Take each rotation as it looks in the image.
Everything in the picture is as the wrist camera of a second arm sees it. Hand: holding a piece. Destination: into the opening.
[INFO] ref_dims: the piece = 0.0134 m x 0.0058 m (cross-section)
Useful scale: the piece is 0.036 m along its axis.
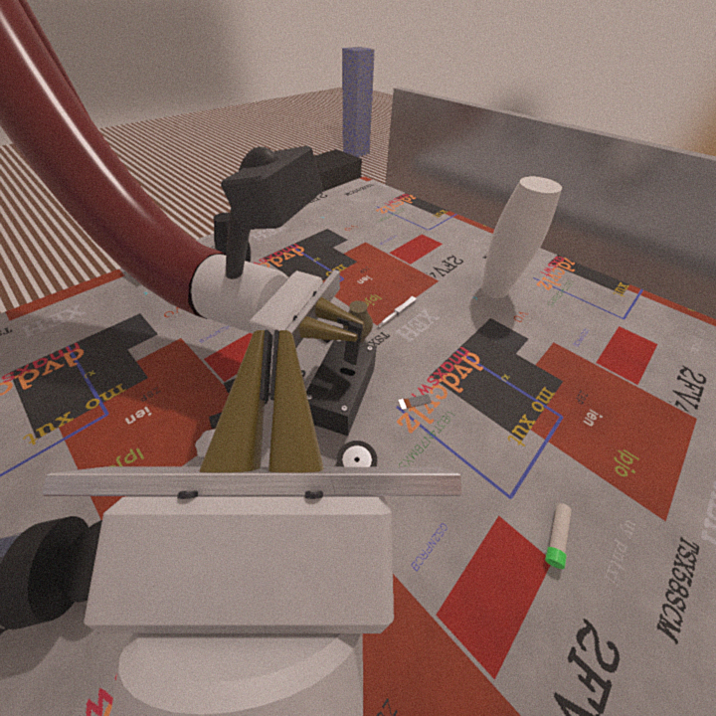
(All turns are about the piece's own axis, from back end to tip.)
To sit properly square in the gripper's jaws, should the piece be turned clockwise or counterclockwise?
counterclockwise
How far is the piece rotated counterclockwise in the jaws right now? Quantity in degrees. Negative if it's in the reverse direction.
-15
